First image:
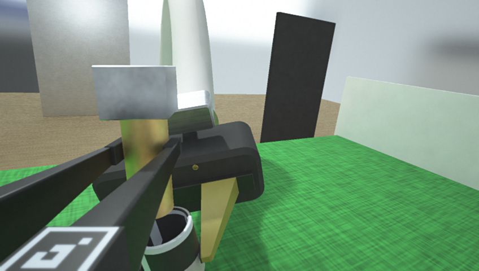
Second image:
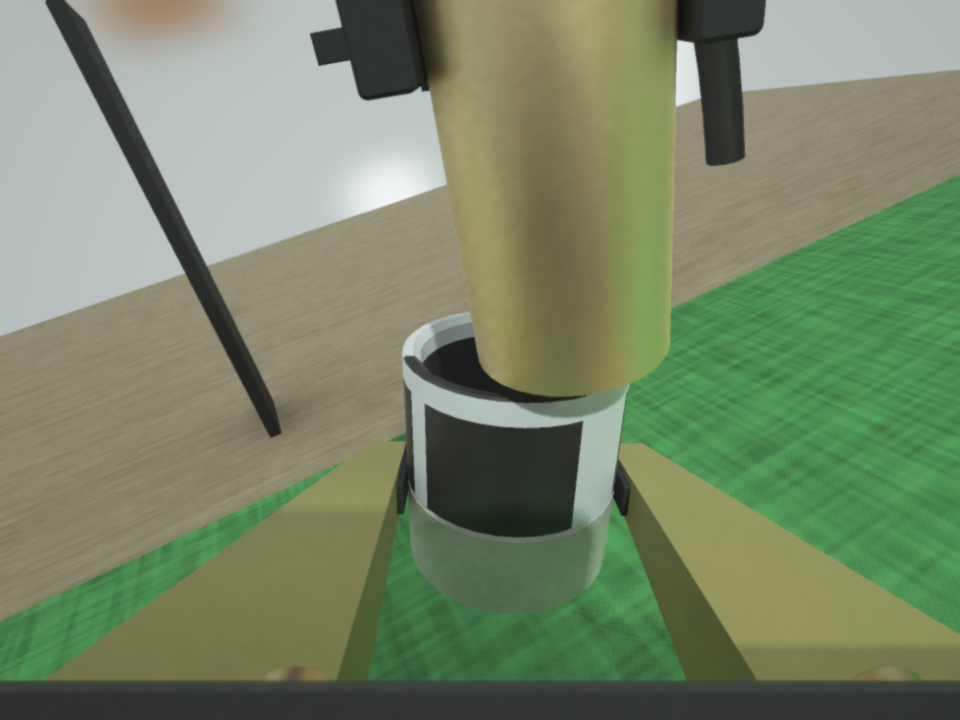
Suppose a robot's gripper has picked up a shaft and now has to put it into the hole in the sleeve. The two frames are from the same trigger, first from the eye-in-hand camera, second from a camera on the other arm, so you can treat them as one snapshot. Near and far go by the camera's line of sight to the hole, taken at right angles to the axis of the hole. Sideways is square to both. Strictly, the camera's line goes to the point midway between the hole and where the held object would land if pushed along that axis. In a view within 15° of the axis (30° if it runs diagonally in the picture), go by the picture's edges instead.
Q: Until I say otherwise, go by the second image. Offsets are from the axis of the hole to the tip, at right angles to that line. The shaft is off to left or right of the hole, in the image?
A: Right

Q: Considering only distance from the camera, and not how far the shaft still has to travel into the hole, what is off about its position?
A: It is too close to the camera

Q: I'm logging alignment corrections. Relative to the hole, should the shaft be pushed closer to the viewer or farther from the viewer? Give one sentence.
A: It should be pushed farther from the viewer.

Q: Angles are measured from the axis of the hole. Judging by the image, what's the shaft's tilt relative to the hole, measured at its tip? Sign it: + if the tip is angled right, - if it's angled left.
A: 9°

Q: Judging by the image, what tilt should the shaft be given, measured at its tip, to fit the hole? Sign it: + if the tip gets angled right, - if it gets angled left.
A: -9°

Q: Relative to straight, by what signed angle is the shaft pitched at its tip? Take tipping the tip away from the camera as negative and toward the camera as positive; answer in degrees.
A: -8°

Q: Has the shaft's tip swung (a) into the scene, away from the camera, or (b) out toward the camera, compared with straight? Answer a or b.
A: a

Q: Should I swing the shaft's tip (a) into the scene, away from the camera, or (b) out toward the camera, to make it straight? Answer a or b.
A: b
